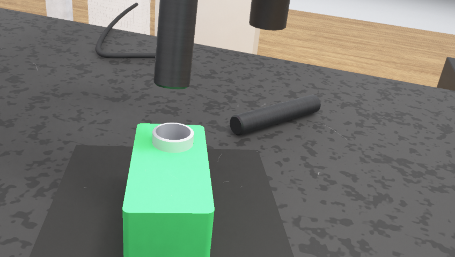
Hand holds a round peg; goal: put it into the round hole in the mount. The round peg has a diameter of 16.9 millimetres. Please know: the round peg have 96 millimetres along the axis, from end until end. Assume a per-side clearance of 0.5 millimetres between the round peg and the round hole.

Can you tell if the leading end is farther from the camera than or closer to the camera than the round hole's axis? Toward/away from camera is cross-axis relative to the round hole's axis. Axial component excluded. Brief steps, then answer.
Leading end at (171, 85), round hole at (173, 131)
Gap along the axis ≈ 27.4 mm
Pushed straight in, it lands at (169, 136)
Its miss has a component of 5.6 px closer to the camera
Scale that way ≈ 0.93 px/mm
Offset = 5.6 / 0.93 = 6.0 mm
=> Closer
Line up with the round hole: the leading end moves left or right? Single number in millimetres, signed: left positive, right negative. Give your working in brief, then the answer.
Leading end at (171, 85), round hole at (173, 131)
Gap along the axis ≈ 27.4 mm
Pushed straight in, it lands at (169, 136)
Its miss has a component of 3.5 px left
Scale that way ≈ 2.0 px/mm
Offset = 3.5 / 2.0 = 1.8 mm
=> -1.8
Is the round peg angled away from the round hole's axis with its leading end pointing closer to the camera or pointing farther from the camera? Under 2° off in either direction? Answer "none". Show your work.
If it were straight, the round peg would be seen about 68° from end-on
It's seen about 79° from end-on
Its back end leans 79 - 68 = 11° farther from the camera, so its leading end points closer to the camera
=> Closer
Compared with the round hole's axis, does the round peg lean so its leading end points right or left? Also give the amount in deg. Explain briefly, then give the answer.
Leading end at (171, 85)
30 mm back along its center line: (177, 20)
If it were straight, that would be at (173, 22)
The difference has a component of 3.2 px right
At about 2.27 px/mm, that's 3.2 / 2.27 = 1.4 mm
Its back end leans asin(1.4 / 30) = 3° that way, so its leading end points left
=> Left, 3°
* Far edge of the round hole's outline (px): (173, 123)
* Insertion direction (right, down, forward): [-0.09, 0.89, 0.45]
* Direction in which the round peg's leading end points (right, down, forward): [-0.12, 0.95, 0.28]
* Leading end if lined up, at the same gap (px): (175, 81)
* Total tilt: 11°
